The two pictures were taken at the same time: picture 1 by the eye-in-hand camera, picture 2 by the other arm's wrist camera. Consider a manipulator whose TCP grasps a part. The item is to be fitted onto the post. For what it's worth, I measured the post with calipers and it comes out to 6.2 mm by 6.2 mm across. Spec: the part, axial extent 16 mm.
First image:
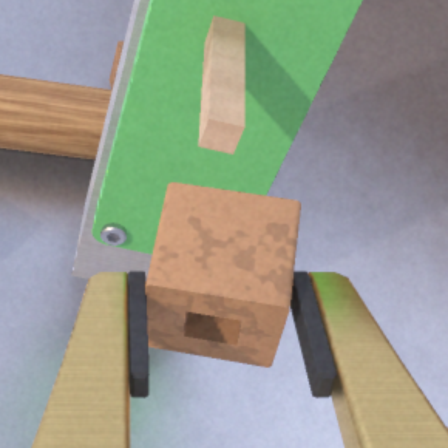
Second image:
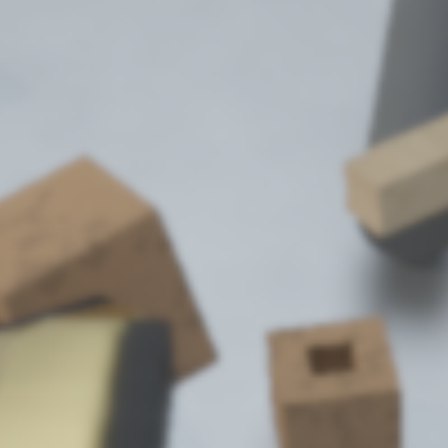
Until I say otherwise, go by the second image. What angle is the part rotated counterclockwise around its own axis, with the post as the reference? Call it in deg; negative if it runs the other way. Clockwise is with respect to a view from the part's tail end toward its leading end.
12
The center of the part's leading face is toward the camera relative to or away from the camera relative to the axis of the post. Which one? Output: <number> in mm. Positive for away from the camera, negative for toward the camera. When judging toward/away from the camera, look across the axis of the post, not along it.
-3.0
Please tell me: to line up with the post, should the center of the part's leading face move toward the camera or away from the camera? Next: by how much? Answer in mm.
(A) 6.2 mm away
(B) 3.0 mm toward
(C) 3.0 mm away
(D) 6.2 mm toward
C
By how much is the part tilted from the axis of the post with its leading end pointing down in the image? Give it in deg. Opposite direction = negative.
-6
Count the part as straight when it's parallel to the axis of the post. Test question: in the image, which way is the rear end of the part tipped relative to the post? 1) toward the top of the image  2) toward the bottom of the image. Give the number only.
2
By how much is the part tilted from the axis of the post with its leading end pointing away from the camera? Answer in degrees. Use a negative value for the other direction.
-10
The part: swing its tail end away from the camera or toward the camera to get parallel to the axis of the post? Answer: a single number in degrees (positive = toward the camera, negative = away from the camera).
10
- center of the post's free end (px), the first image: [221, 136]
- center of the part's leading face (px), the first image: [228, 227]
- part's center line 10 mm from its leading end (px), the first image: [218, 287]
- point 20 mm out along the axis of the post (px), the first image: [218, 222]
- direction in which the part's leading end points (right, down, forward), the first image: [0.21, -0.84, 0.50]
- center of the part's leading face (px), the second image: [153, 255]
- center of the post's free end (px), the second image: [361, 198]
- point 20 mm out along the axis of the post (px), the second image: [197, 271]
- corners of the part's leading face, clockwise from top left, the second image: [83, 149], [159, 207], [224, 363], [146, 299]
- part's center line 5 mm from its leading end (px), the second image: [108, 280]
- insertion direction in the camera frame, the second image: [0.80, -0.38, 0.47]
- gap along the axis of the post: 24.9 mm
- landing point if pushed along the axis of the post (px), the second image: [362, 165]
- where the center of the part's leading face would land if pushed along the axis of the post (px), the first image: [231, 117]
